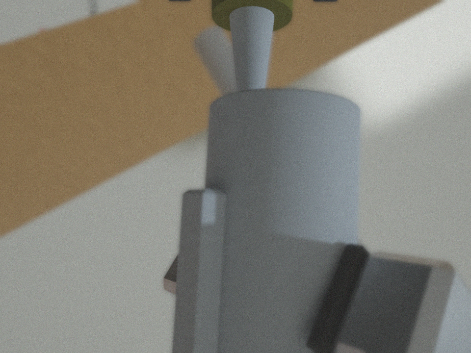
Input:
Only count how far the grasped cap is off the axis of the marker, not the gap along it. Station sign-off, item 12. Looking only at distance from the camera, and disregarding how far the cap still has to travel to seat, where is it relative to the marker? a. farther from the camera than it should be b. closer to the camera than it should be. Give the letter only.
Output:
b
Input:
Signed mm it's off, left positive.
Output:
-4.3 mm
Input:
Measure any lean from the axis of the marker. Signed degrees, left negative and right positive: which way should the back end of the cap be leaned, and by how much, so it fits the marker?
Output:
+2°
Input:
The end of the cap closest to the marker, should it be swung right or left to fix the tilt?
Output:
It should be swung left.
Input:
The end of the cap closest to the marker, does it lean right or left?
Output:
It leans right.
